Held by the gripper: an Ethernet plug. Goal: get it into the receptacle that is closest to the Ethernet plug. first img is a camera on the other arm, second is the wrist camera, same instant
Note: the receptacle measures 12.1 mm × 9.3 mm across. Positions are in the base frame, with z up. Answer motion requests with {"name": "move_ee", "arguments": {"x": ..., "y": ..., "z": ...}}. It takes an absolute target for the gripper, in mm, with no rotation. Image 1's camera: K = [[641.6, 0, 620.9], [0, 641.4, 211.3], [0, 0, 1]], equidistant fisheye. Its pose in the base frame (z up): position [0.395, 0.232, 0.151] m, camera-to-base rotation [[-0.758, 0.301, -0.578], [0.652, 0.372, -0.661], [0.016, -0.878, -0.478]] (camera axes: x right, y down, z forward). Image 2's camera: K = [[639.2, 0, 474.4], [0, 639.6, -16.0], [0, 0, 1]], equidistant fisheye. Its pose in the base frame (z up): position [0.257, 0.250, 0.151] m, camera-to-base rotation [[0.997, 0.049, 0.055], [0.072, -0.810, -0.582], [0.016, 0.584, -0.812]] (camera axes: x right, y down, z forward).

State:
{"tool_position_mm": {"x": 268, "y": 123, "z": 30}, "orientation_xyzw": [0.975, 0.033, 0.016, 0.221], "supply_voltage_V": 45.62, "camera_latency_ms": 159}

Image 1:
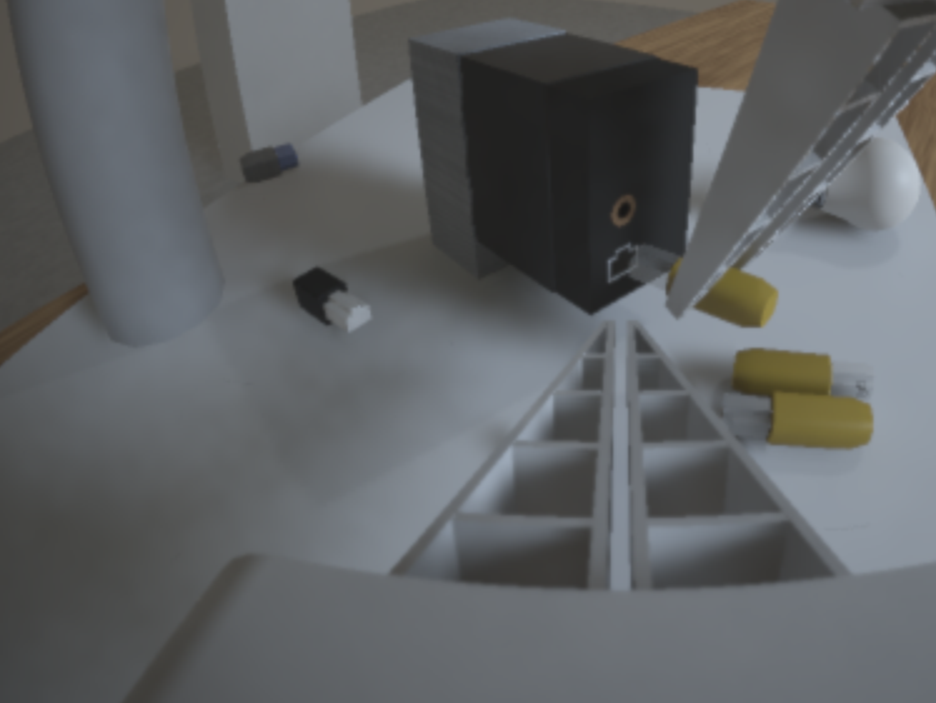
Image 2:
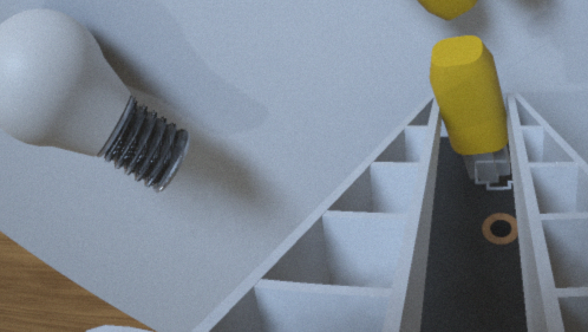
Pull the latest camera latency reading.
159 ms
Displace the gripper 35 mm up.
{"name": "move_ee", "arguments": {"x": 268, "y": 123, "z": 65}}
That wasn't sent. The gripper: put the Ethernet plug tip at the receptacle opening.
{"name": "move_ee", "arguments": {"x": 271, "y": 118, "z": 27}}
